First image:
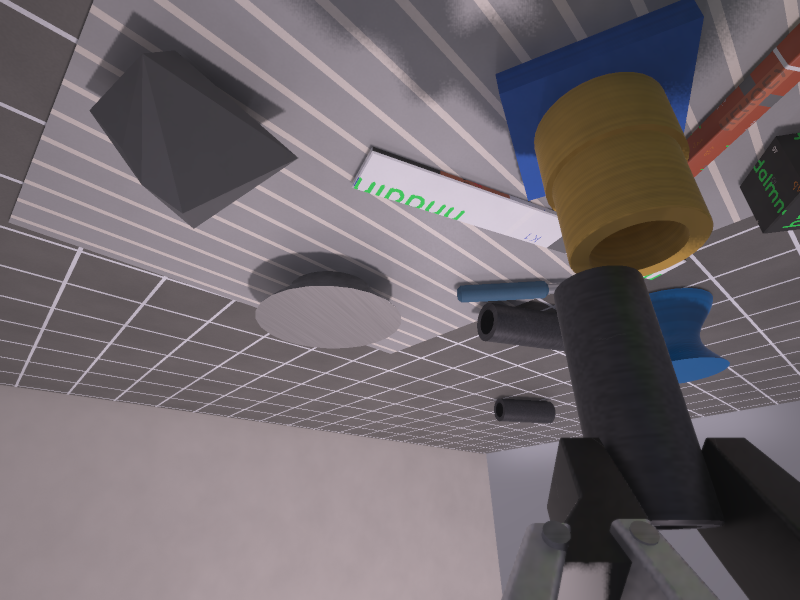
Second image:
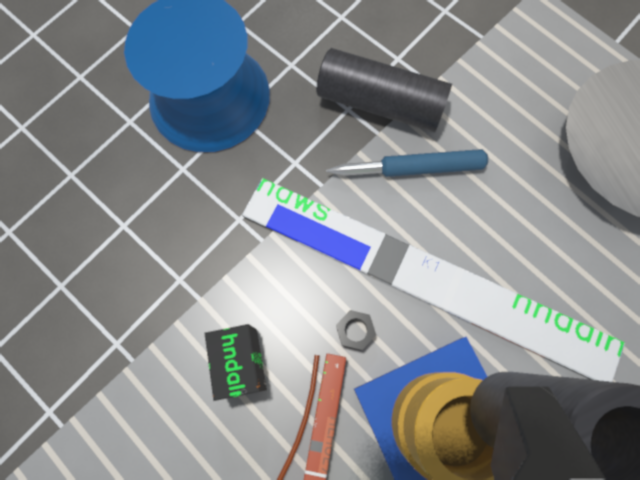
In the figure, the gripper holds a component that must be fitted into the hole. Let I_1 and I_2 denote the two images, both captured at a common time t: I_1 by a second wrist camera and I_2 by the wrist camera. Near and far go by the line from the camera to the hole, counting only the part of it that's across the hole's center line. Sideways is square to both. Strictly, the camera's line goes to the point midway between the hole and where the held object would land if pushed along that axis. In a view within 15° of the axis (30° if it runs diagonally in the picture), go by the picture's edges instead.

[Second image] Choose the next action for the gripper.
Swing the component's back end 2° up in the image and 2° closer to the camera, pivoting on its tip. Move the component 11.0 mm down in the image and 7.3 mm closer to the camera. Then push it straight in.
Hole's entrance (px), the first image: [637, 249]
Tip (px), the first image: [597, 289]
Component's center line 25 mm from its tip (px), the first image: [618, 368]
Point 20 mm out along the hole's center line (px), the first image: [658, 311]
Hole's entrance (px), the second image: [472, 437]
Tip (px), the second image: [509, 411]
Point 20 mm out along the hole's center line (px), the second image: [490, 445]
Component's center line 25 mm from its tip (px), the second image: [544, 422]
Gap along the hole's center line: 8.3 mm
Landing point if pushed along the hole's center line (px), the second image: [500, 409]
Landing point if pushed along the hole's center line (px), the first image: [590, 265]
